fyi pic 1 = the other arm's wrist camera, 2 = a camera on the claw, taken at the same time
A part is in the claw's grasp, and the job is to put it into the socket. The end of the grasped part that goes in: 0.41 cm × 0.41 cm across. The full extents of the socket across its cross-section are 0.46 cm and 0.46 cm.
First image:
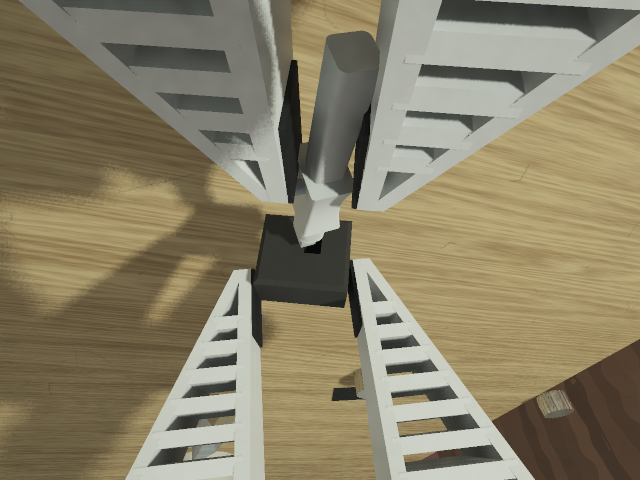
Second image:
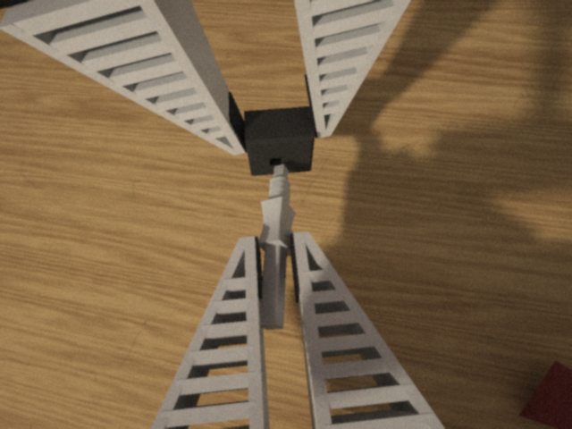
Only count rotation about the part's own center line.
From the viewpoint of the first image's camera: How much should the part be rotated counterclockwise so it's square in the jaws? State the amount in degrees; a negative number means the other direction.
-24

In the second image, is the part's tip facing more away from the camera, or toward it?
Away

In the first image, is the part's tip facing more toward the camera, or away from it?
Away

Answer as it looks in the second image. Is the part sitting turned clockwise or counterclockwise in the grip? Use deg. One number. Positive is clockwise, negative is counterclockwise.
-24
